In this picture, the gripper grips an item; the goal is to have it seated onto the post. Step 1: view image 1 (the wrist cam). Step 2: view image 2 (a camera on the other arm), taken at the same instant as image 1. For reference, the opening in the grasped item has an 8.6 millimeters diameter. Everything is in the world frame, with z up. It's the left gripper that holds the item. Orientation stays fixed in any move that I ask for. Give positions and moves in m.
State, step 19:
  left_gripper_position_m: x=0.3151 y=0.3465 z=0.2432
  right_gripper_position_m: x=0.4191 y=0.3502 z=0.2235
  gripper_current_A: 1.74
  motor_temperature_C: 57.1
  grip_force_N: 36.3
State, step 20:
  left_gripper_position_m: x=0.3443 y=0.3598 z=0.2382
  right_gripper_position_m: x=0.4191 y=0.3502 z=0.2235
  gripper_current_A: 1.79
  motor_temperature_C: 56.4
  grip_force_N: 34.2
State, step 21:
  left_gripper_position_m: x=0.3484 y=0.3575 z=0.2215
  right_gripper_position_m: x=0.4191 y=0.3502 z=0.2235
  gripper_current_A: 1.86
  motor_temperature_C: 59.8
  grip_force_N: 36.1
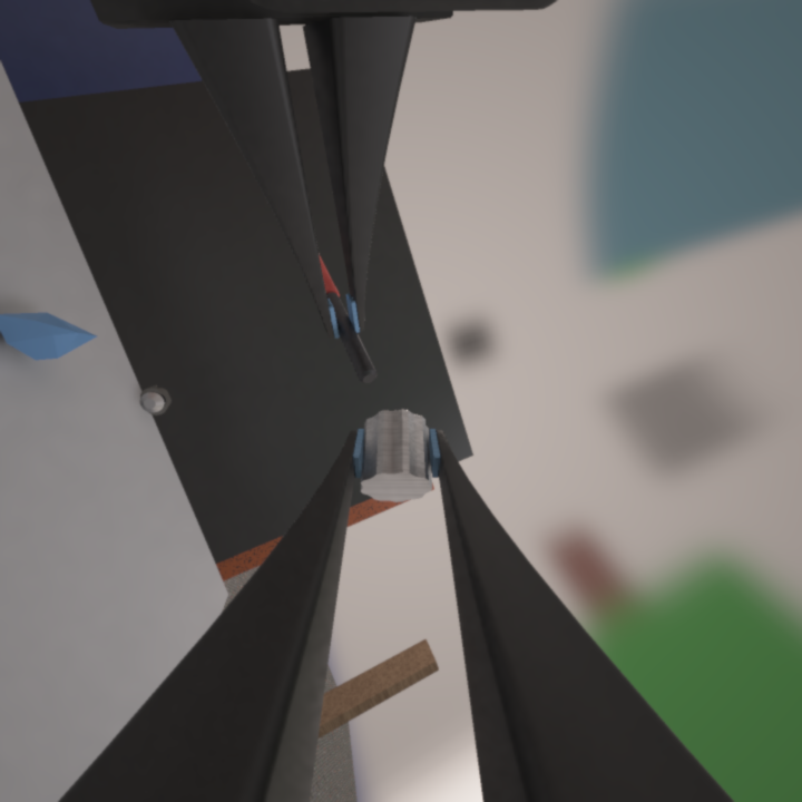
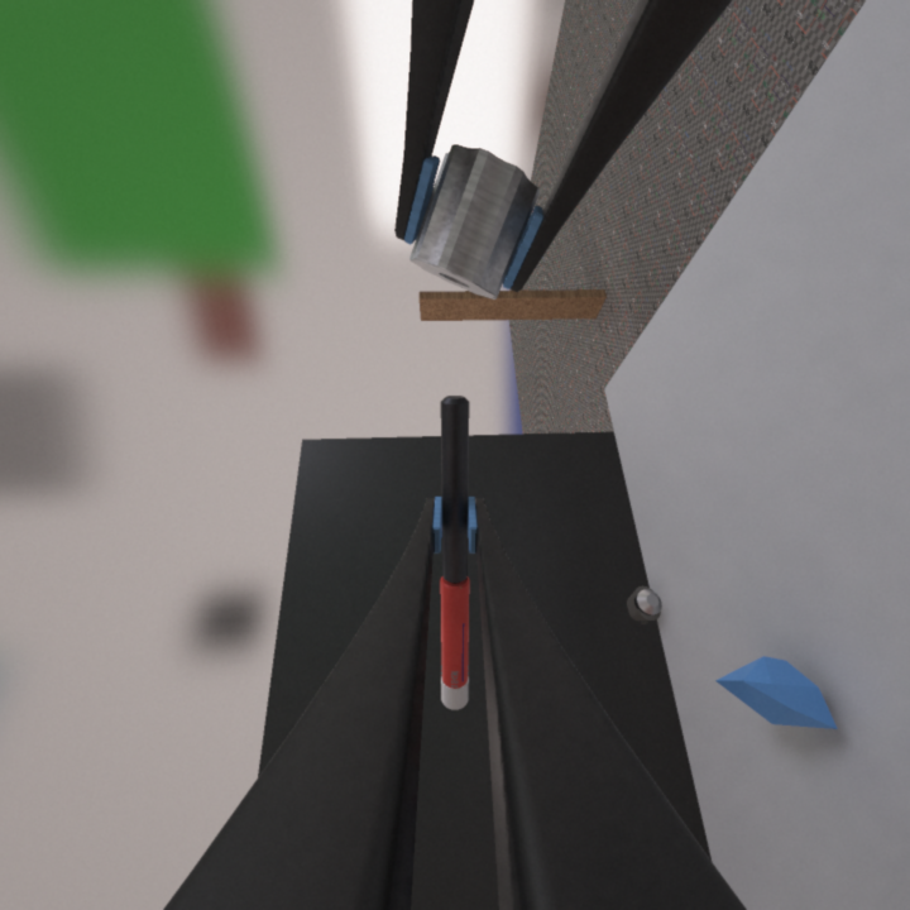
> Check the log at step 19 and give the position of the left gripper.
x=0.3151 y=0.3465 z=0.2432

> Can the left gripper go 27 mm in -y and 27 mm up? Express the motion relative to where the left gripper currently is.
x=0.0000 y=-0.0270 z=0.0270
